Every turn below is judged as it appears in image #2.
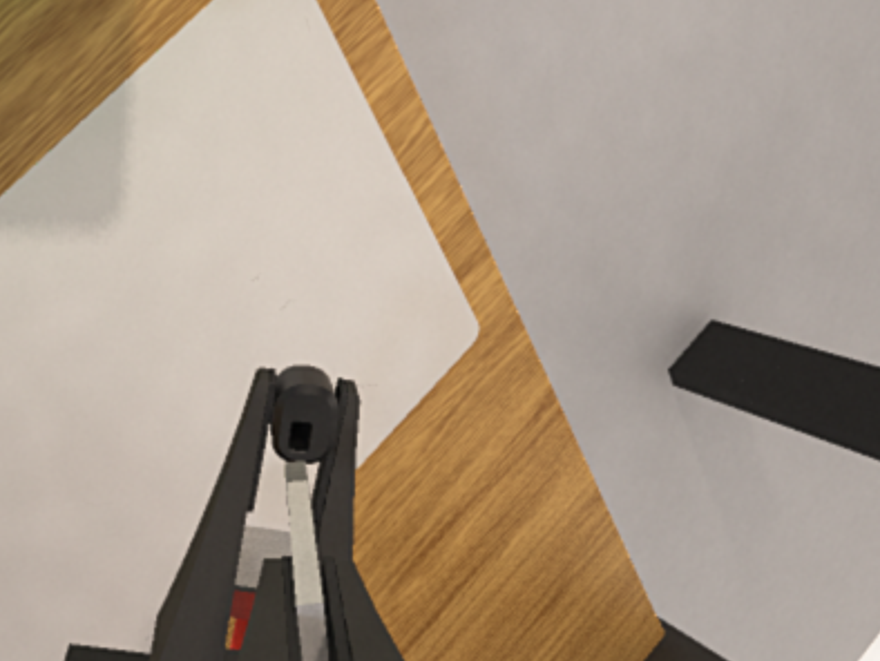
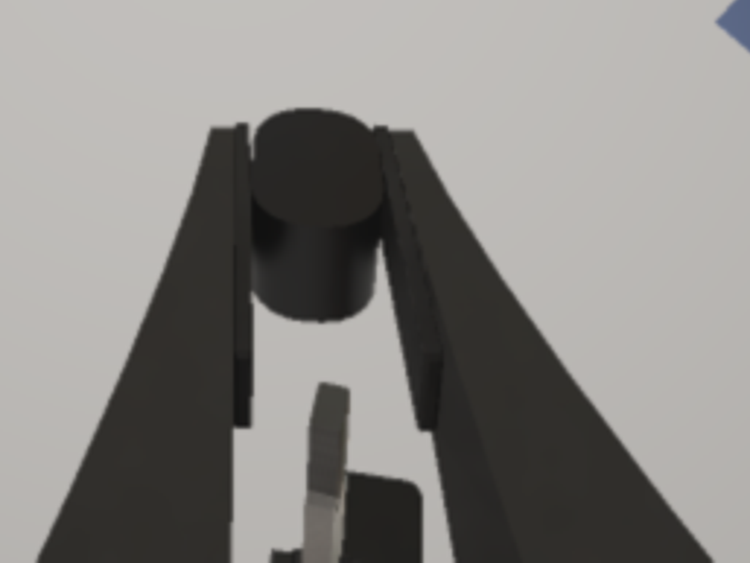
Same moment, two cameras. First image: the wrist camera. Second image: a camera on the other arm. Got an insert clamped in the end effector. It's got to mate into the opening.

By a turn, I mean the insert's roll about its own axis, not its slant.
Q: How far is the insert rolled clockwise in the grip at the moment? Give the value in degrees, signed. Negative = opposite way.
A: 7

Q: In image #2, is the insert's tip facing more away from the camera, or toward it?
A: Toward
